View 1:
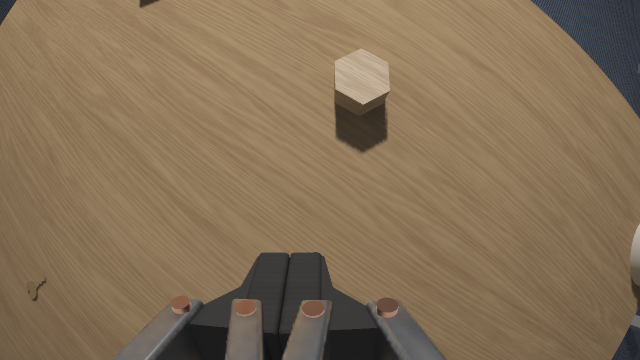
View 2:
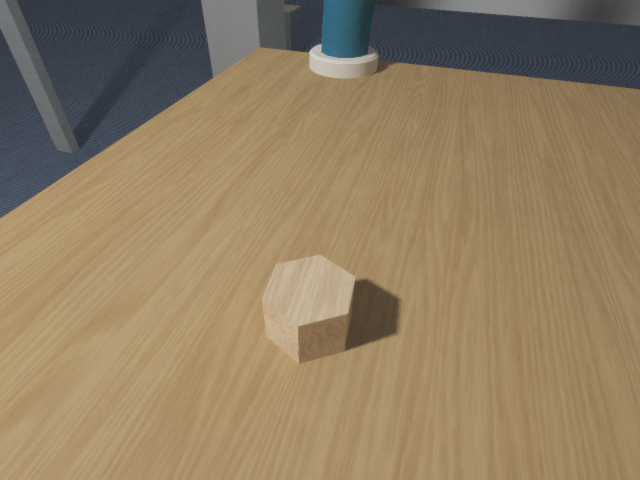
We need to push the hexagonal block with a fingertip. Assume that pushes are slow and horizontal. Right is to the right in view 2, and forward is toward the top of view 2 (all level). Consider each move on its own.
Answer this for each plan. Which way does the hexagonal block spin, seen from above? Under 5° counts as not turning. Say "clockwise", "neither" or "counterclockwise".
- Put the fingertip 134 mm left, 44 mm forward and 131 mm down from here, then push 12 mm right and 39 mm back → clockwise
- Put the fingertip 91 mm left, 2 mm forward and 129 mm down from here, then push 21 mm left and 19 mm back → clockwise
